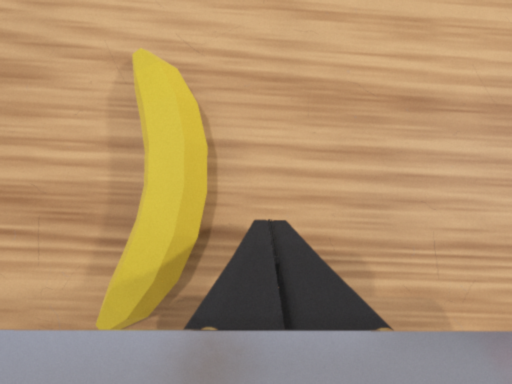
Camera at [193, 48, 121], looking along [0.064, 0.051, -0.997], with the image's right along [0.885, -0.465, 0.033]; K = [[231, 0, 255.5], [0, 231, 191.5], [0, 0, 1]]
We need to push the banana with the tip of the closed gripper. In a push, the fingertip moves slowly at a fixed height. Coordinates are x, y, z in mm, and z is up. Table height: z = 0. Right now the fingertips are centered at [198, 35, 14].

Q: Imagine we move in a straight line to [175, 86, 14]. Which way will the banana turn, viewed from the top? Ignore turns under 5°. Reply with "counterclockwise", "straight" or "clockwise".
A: counterclockwise
